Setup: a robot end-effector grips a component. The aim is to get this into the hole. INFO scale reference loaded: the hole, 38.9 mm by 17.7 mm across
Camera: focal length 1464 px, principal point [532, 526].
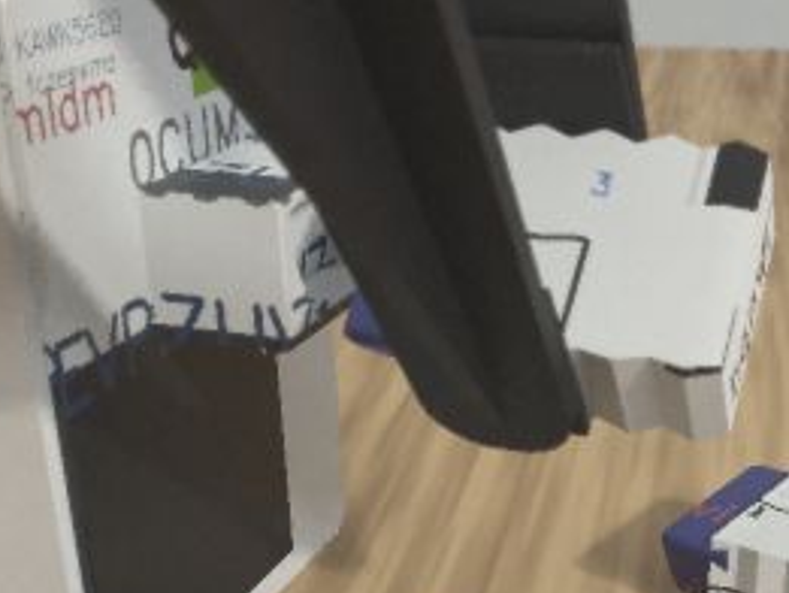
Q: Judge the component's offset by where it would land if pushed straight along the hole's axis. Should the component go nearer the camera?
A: No
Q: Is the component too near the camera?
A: Yes
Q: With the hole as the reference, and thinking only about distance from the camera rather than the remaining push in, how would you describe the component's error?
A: Closer to the camera than the target
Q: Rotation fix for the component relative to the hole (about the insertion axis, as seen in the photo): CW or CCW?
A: CW
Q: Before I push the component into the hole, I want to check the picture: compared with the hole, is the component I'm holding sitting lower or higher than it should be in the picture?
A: lower
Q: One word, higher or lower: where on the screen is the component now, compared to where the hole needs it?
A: lower
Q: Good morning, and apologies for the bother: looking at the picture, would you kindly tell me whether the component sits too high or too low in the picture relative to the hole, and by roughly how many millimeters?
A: Too low, by 2 mm
